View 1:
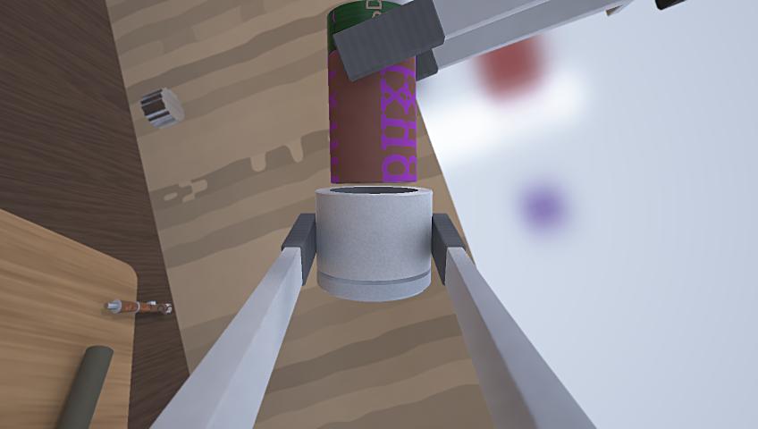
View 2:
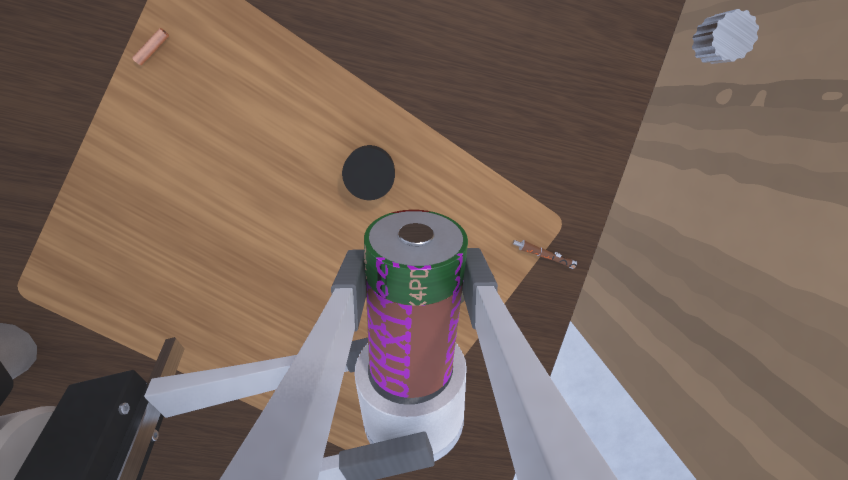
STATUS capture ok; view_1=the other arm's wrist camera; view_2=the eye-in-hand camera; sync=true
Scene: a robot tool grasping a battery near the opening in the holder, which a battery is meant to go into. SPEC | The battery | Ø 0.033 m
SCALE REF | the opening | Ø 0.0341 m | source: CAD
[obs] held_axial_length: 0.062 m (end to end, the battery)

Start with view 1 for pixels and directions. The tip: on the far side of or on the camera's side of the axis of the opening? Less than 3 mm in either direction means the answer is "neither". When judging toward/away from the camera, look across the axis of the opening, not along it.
neither

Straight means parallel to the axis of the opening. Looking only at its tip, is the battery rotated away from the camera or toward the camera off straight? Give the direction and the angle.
Toward the camera, 4°

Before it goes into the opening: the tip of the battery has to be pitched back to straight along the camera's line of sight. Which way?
Away from the lens
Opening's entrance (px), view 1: (373, 189)
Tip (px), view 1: (374, 183)
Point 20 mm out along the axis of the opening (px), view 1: (373, 136)
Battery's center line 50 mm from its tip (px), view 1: (371, 49)
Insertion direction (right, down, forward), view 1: [0.00, 0.99, 0.13]
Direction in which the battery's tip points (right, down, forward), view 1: [0.02, 1.00, 0.06]
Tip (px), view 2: (411, 362)
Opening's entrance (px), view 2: (410, 366)
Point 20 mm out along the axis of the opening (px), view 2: (408, 332)
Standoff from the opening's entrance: 2.5 mm
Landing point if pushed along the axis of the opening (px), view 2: (411, 366)
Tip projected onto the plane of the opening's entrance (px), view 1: (374, 189)

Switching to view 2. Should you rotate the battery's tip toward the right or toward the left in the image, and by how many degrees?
Toward the right, 4°
